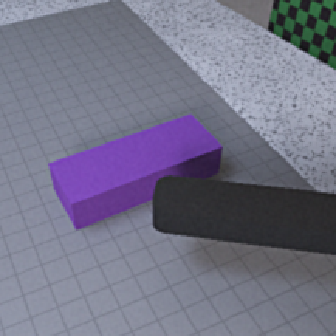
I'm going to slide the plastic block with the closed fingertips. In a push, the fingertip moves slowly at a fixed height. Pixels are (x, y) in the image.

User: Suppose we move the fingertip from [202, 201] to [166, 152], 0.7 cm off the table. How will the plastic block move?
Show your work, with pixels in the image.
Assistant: In the image, it goes mostly up.
The center of mass is at [136, 168]. Projected to the push's height, it's at [137, 173].
The push's line passes right of the center of mass.
Pushing up, right of the center of mass, turns it counterclockwise.
Answer: It slides, and turns counterclockwise by about 35° (seen from above).
